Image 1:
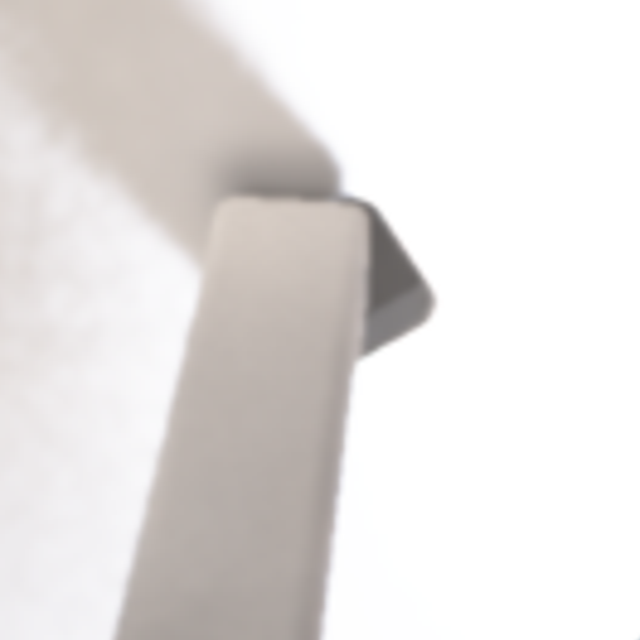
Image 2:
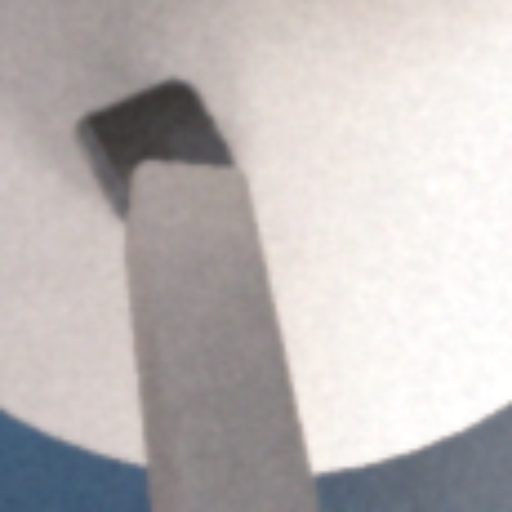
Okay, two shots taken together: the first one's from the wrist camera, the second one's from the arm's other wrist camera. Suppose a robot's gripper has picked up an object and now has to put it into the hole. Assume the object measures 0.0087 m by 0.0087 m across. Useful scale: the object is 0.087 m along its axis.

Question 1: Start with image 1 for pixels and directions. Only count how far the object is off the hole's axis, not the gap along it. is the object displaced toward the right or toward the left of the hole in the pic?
toward the left

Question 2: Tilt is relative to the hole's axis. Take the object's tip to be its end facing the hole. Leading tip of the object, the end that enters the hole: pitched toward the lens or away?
Away

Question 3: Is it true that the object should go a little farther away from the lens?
Yes

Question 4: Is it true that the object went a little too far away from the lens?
No

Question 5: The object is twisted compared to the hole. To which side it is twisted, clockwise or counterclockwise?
Clockwise

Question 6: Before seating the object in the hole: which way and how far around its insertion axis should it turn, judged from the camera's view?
counterclockwise 33°

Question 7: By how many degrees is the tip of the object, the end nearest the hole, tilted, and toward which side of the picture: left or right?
8° to the right
